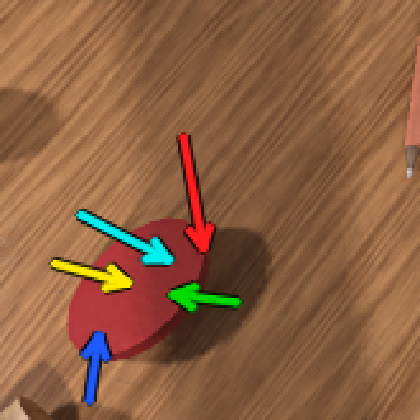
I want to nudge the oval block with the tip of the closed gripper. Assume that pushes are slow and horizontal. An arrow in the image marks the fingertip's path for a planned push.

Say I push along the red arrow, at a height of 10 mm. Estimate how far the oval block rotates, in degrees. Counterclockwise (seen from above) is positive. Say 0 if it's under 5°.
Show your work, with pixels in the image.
The push goes from [183, 137] to [203, 248].
In the image, it goes mostly down.
The center of mass is at [141, 290].
The push's line passes right of the center of mass.
Pushing down, right of the center of mass, turns it clockwise.
Answer: -17
